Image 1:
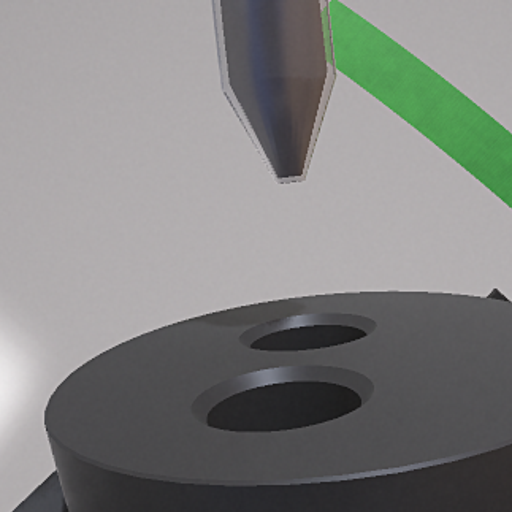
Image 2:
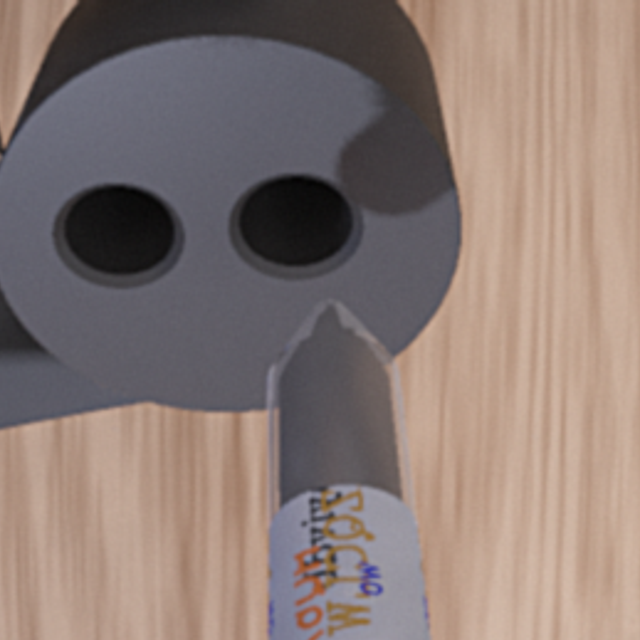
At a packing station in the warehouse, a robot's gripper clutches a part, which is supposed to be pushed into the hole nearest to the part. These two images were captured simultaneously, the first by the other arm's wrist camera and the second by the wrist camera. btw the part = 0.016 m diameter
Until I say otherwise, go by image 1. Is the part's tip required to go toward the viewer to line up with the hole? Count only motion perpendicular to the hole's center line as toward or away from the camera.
Yes

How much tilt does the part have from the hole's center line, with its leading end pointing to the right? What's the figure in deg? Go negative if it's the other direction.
1

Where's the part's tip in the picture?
[290, 182]

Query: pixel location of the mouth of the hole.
[307, 330]

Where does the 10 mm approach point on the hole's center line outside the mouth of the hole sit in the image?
[300, 261]

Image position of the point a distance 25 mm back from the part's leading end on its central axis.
[271, 12]

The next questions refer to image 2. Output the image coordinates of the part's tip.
[329, 311]

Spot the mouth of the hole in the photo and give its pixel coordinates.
[296, 228]

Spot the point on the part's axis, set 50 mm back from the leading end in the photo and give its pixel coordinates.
[348, 619]

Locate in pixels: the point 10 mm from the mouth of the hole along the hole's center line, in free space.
[295, 268]

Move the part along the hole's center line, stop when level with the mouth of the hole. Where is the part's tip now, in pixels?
[327, 222]

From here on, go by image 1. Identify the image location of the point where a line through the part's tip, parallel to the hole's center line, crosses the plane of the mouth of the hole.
[304, 322]

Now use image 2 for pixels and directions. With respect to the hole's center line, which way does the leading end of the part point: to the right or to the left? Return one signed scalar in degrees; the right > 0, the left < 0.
-1
